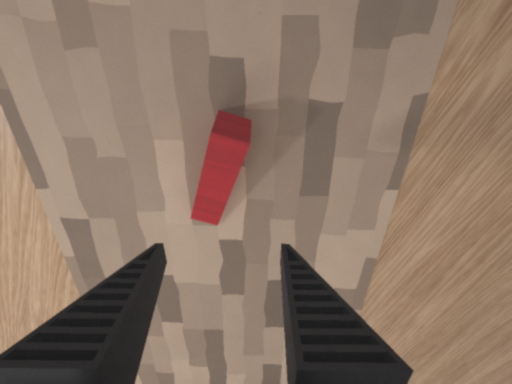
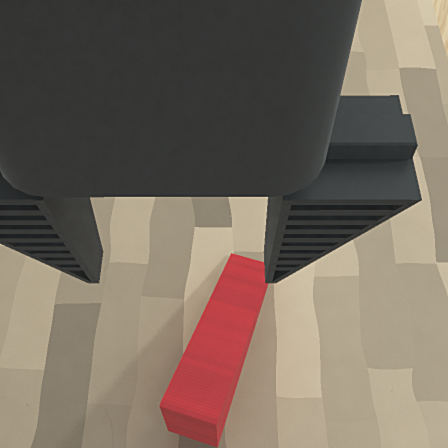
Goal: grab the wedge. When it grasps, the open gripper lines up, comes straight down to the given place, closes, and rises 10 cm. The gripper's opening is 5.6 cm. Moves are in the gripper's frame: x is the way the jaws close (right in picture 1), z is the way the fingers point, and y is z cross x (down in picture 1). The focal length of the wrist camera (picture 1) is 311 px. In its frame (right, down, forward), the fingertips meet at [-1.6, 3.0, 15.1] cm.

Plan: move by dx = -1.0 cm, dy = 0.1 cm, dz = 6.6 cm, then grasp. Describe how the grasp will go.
The fingers miss it, and close on air.
